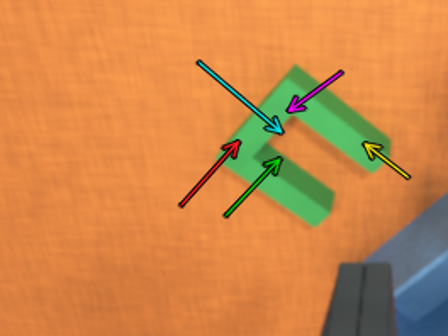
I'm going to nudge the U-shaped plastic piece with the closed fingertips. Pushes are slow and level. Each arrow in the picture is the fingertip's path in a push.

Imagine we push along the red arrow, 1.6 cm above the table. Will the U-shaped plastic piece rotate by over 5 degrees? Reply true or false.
true
